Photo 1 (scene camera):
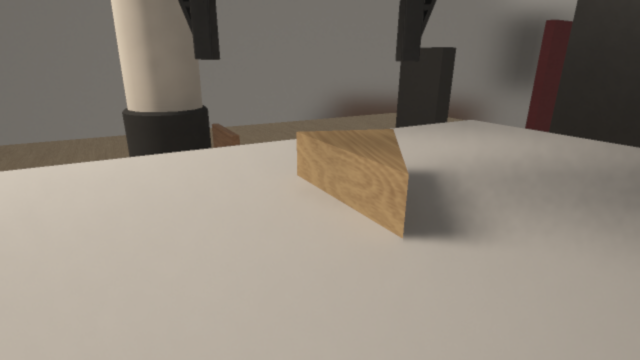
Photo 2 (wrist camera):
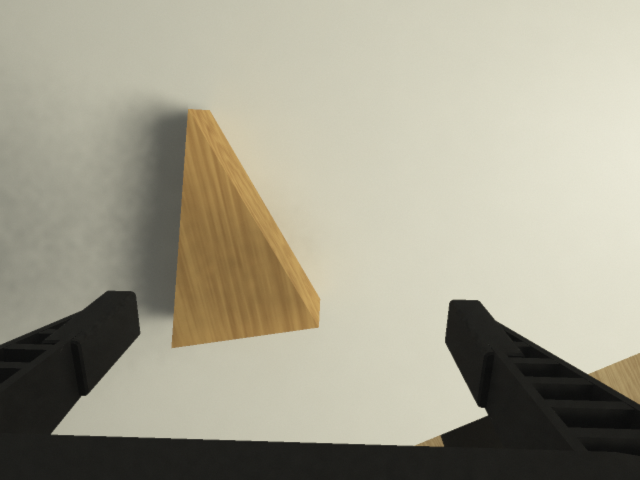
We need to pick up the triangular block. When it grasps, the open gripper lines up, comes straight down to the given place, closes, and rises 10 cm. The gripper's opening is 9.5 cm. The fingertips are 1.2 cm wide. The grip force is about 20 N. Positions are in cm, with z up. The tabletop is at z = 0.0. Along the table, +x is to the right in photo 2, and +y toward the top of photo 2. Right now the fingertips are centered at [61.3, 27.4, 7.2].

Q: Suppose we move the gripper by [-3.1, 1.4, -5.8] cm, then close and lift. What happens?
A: It's held firmly, and lifts cleanly.

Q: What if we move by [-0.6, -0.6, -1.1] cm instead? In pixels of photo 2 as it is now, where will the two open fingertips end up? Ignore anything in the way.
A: [136, 314] and [417, 321]

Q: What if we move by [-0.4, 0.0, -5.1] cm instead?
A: [181, 259] and [403, 265]

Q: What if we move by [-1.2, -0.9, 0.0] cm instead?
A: [105, 338] and [406, 346]

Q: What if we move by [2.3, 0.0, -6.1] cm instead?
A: [248, 252] and [460, 257]

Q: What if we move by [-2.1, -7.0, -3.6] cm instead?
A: [148, 420] and [363, 426]

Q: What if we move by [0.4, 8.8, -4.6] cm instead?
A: [175, 32] and [443, 36]

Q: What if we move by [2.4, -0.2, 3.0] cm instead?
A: [186, 379] and [582, 390]

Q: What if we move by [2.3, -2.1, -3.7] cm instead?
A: [241, 319] and [475, 325]
